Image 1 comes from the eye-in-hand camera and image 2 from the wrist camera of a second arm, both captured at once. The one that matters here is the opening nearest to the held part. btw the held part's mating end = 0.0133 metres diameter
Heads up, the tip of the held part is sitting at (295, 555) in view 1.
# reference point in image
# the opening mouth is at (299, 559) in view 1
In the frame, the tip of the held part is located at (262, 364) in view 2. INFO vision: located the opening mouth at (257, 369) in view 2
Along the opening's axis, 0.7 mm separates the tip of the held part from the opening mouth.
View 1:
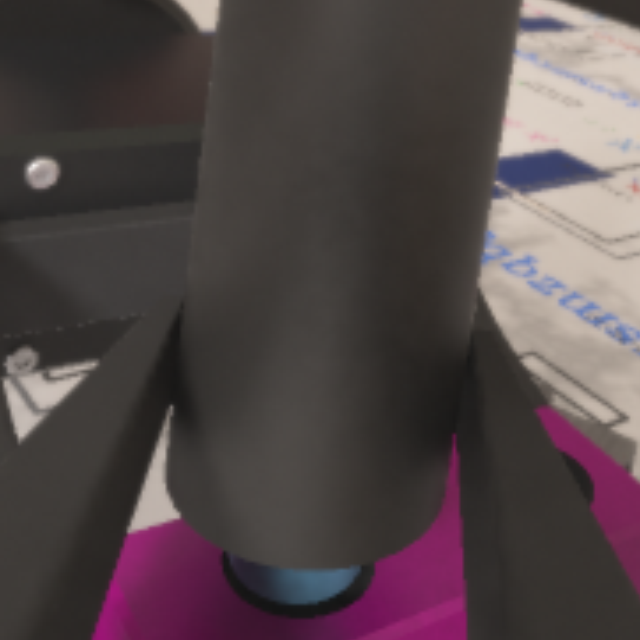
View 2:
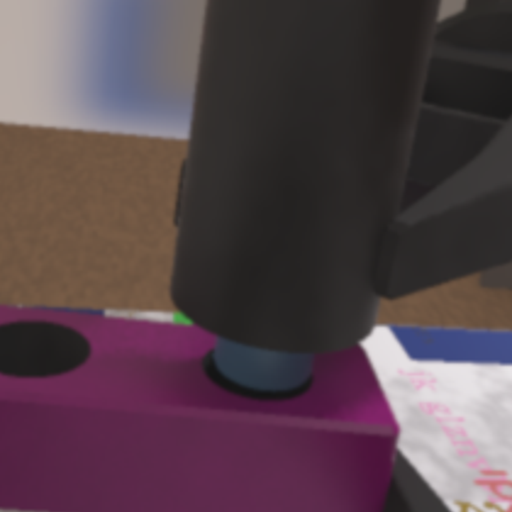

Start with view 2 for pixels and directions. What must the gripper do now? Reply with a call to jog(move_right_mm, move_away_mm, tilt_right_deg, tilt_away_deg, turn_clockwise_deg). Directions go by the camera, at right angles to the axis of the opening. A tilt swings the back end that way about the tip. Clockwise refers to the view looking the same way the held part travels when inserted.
jog(-0.5, -0.2, 0, 0, 0)
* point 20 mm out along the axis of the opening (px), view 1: (324, 371)
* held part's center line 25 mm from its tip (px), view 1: (328, 318)
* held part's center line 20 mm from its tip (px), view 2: (285, 225)
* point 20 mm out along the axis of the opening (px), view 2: (280, 230)
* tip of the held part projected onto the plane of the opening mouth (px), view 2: (261, 369)
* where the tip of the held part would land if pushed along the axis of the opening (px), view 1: (295, 561)

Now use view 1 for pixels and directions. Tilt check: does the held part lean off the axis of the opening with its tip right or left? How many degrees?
0 deg

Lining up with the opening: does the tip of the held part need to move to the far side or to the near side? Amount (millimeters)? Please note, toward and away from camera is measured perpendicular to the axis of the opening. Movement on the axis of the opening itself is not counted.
0.4 mm to the far side
